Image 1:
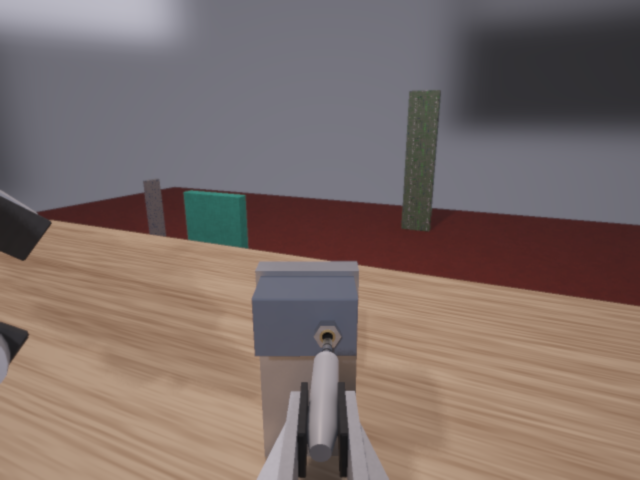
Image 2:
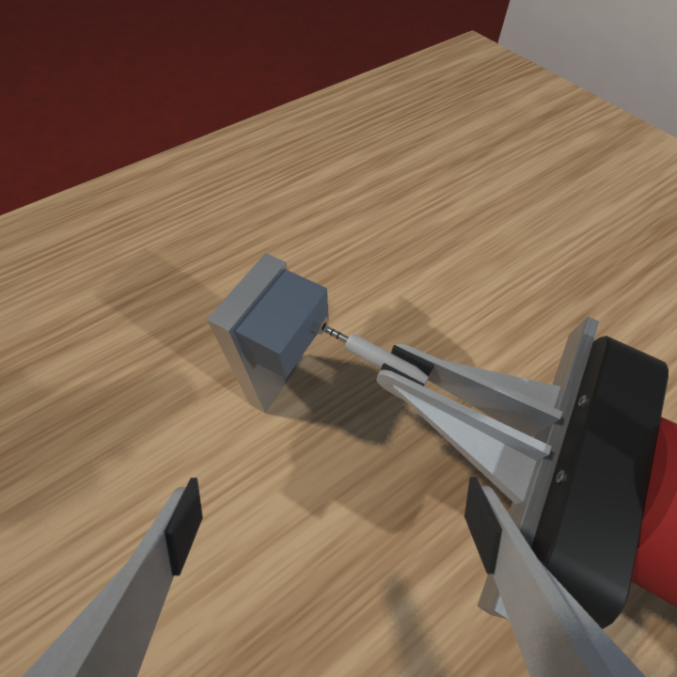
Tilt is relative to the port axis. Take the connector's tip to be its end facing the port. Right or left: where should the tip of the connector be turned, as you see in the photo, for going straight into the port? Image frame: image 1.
left
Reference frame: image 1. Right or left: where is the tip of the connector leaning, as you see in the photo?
right
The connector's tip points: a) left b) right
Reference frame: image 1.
b
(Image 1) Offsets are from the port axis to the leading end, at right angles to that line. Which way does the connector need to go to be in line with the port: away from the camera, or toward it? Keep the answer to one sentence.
It needs to go toward the camera.
